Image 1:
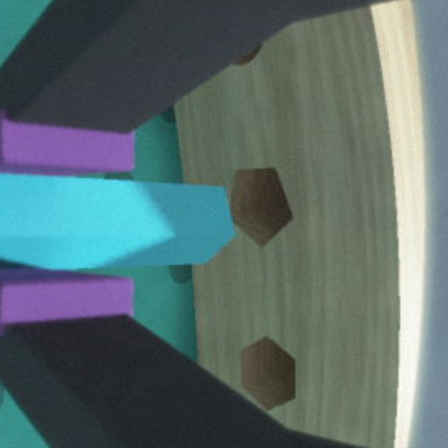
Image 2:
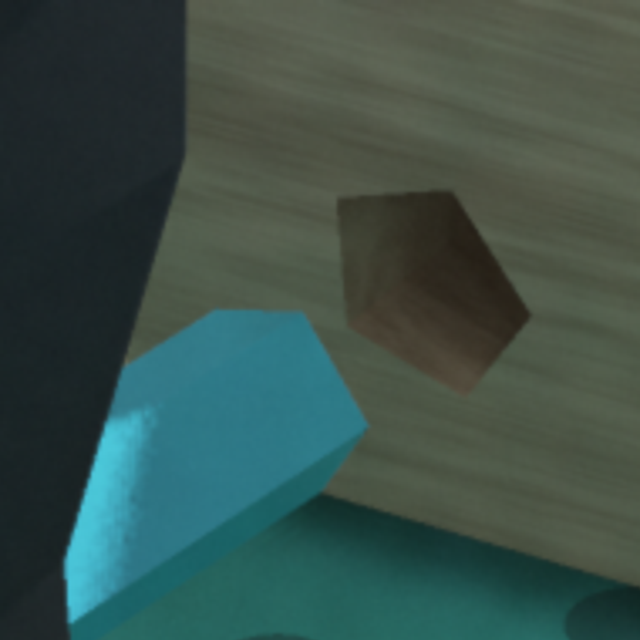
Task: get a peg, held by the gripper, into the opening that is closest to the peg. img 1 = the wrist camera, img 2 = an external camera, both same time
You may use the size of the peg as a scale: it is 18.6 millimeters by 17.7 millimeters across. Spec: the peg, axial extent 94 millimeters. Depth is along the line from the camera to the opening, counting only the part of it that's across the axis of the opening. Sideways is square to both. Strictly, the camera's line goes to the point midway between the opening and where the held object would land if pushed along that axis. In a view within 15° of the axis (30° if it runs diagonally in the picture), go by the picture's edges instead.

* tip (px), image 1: (205, 221)

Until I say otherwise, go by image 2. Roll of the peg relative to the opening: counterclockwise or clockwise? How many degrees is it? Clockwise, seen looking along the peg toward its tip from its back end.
0 deg

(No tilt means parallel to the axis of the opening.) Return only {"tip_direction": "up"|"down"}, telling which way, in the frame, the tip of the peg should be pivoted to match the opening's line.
{"tip_direction": "up"}
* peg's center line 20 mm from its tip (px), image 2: (131, 492)
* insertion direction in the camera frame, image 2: [0.50, -0.55, 0.67]
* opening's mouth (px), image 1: (258, 204)
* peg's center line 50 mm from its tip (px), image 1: (26, 219)
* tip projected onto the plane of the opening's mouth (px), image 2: (433, 272)
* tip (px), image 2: (287, 392)
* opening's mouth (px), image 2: (426, 286)

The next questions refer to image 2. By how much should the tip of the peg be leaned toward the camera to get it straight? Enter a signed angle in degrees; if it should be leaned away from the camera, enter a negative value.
-8°

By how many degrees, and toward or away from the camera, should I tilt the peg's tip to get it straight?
8 degrees, away from the camera.

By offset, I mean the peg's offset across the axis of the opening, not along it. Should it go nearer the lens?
No

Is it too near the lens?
Yes
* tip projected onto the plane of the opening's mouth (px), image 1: (263, 207)
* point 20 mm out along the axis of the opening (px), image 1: (210, 215)
